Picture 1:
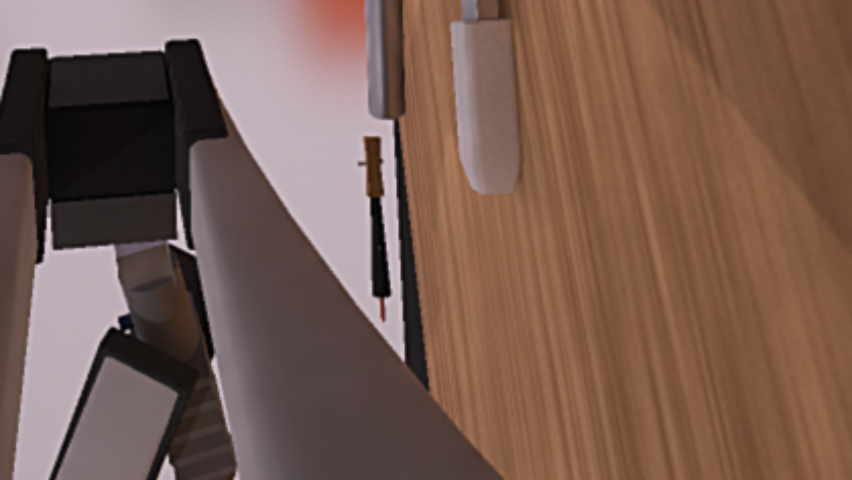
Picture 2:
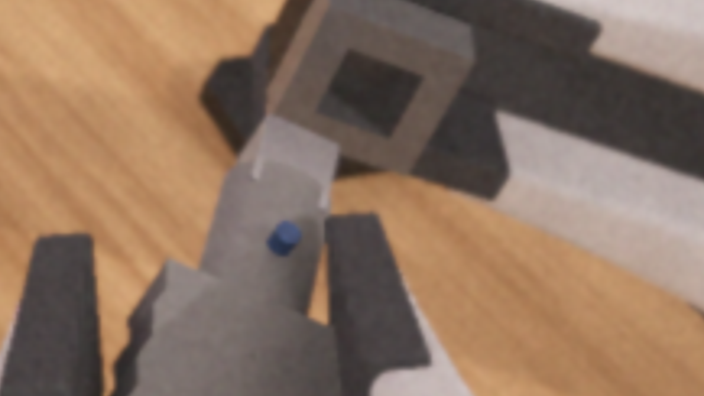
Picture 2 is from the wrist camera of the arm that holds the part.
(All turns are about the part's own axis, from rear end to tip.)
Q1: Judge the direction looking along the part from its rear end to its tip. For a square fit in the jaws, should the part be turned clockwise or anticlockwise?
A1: anticlockwise
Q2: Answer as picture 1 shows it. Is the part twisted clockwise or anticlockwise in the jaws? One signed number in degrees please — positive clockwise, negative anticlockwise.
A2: -25
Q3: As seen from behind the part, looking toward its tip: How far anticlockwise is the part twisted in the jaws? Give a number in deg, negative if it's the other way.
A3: -25
